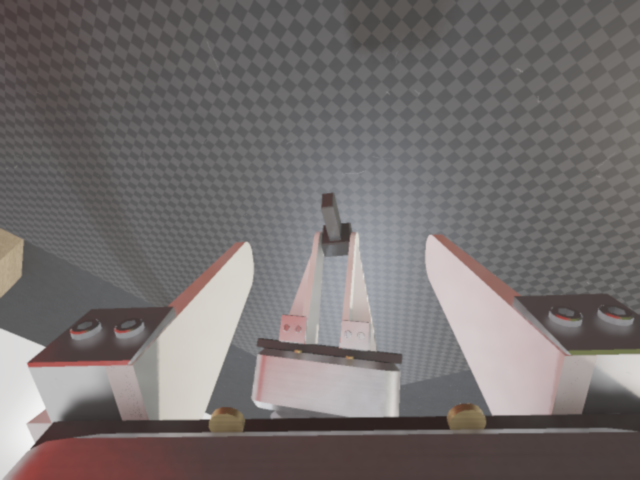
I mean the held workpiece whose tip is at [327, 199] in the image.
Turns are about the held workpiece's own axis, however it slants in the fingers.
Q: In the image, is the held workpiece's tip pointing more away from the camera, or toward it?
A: Toward

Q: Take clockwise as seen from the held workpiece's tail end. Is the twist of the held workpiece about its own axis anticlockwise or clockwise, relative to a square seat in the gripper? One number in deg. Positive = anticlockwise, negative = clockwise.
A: -8
